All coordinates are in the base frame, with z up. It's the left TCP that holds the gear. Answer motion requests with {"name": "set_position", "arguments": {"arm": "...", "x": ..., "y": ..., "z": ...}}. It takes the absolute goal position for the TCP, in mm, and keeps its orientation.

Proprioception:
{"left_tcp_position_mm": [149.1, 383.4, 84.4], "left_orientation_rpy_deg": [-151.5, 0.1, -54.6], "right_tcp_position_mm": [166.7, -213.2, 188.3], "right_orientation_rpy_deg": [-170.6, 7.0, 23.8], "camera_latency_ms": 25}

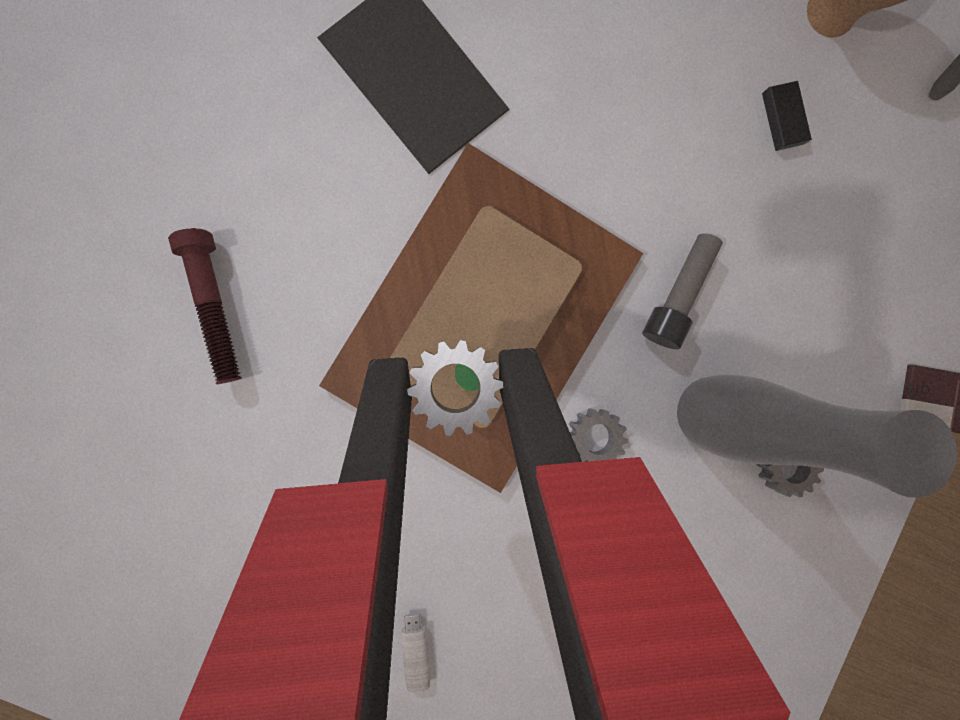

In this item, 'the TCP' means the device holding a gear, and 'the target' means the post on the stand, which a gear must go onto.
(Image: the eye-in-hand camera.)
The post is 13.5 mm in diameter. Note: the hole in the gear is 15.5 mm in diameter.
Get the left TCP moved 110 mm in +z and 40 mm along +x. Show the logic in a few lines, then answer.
Now at [149.1, 383.4, 84.4]
Move by [40.0, 0.0, 110.0]
x: 149.1 + 40.0 = 189.1
y: 383.4 + 0.0 = 383.4
z: 84.4 + 110.0 = 194.4
Final answer: {"name": "set_position", "arguments": {"arm": "left", "x": 189.1, "y": 383.4, "z": 194.4}}
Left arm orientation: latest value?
[-151.5, 0.1, -54.6]
